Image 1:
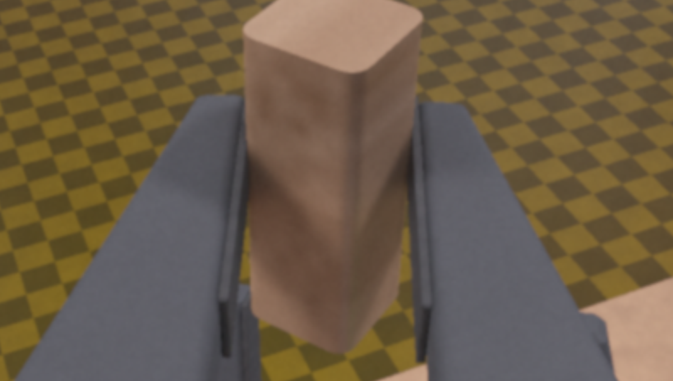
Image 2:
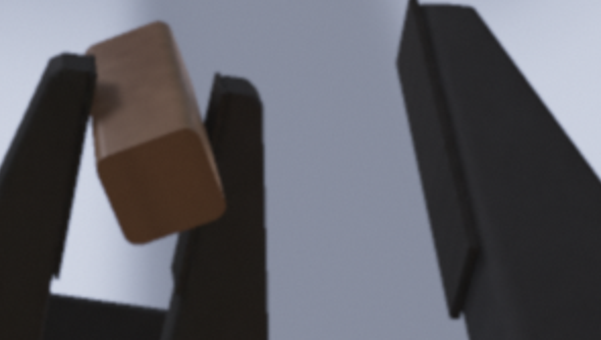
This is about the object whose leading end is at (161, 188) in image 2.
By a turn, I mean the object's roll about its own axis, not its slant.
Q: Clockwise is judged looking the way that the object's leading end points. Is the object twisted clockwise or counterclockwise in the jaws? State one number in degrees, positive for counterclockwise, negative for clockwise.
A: -30.8
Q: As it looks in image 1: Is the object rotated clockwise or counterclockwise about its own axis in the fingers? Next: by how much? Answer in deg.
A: 30.8 degrees clockwise
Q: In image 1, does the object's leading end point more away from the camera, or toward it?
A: away
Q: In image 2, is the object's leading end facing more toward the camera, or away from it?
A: toward
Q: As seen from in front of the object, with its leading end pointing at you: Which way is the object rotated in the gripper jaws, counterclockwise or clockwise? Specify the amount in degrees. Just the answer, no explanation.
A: 30.8 degrees counterclockwise
